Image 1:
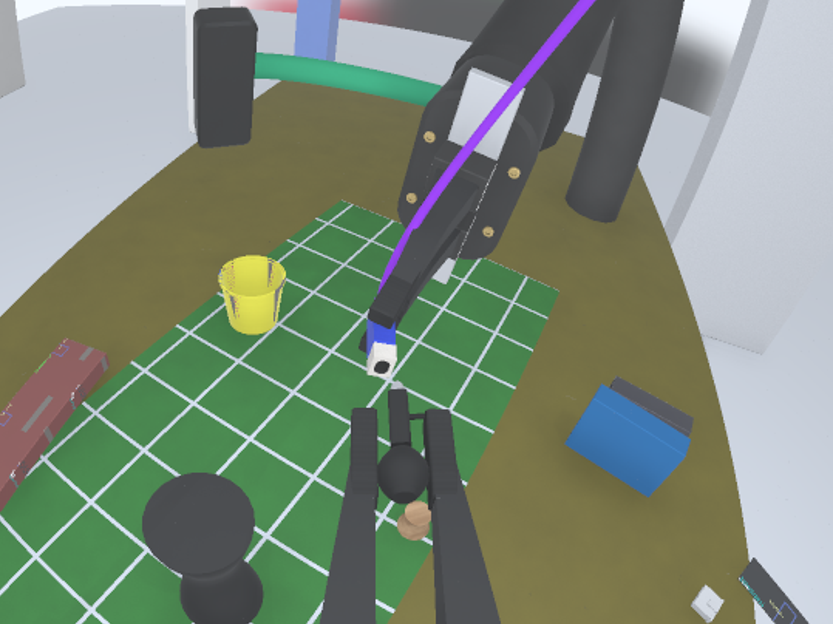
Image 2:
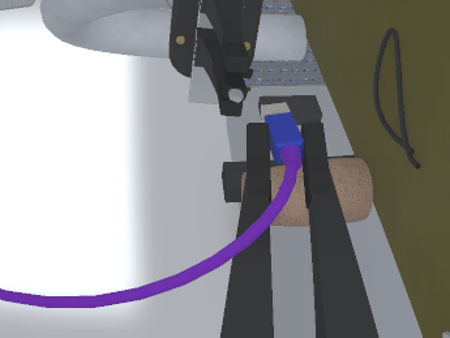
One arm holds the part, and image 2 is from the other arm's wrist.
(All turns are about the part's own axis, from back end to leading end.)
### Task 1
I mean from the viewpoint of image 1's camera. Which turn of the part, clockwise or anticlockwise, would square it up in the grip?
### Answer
clockwise
